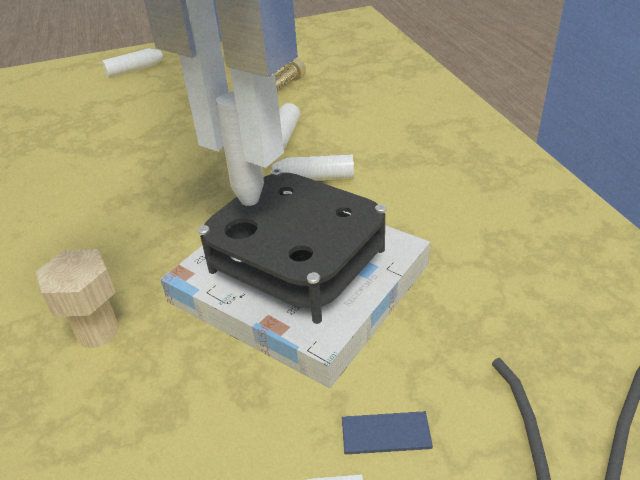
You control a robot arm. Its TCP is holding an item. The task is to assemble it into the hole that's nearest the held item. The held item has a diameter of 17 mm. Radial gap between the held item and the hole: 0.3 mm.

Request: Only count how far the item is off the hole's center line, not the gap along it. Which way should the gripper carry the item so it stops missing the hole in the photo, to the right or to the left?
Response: It should carry it to the left.
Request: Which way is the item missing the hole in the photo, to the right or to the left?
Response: It's missing it to the right.
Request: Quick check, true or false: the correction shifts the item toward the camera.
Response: True
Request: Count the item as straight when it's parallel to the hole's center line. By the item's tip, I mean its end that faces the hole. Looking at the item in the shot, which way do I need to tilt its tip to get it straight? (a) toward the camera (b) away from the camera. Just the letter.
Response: b
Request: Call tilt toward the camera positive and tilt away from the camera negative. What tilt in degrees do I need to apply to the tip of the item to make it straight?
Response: -4.1°
